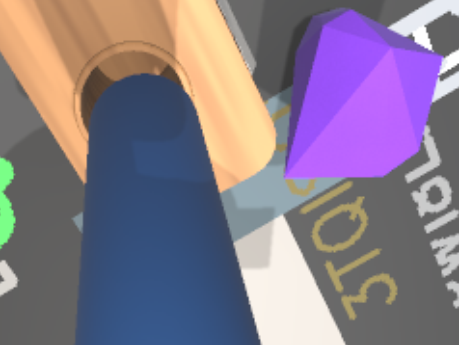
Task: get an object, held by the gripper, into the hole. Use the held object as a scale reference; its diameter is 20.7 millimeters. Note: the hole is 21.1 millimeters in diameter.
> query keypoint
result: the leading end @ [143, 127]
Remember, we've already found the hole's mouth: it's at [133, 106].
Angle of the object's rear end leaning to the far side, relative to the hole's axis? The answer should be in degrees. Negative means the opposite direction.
0
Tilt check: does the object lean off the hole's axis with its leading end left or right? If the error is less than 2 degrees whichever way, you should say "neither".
neither
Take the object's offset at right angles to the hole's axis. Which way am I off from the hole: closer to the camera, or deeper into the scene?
Deeper into the scene.
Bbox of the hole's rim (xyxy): [80, 51, 186, 158]
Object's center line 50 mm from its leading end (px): [155, 243]
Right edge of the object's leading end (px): [189, 125]
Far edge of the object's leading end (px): [145, 171]
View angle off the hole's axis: 17 degrees
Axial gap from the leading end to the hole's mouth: 10.0 mm
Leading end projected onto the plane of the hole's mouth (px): [143, 111]
